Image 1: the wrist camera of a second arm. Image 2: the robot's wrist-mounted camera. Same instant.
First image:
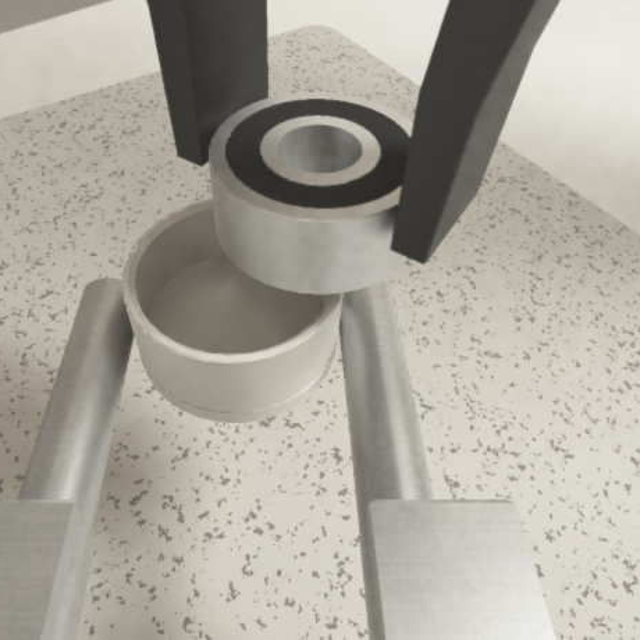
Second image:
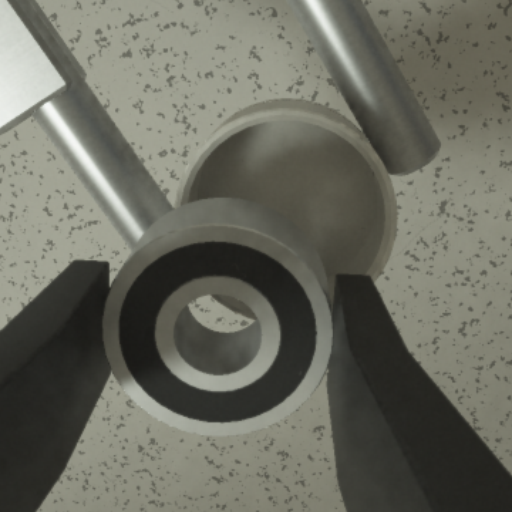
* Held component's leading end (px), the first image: (315, 219)
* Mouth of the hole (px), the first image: (233, 268)
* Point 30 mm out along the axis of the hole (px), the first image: (225, 150)
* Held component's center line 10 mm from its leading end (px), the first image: (318, 180)
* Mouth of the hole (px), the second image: (285, 221)
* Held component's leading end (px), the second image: (225, 296)
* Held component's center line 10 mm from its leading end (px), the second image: (221, 317)
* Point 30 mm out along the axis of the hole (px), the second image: (281, 267)
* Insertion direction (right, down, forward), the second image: [0.02, -0.25, 0.97]
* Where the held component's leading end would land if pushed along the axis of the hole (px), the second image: (230, 281)
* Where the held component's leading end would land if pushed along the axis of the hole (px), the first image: (313, 250)
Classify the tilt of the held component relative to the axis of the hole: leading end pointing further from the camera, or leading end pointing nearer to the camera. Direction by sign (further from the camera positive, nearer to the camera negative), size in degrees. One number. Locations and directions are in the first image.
-2
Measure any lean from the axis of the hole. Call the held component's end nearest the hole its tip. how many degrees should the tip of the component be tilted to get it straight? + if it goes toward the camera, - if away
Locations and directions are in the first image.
-2°
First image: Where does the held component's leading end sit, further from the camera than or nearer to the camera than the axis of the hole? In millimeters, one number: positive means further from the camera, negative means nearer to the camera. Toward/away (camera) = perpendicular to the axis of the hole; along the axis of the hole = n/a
5.1
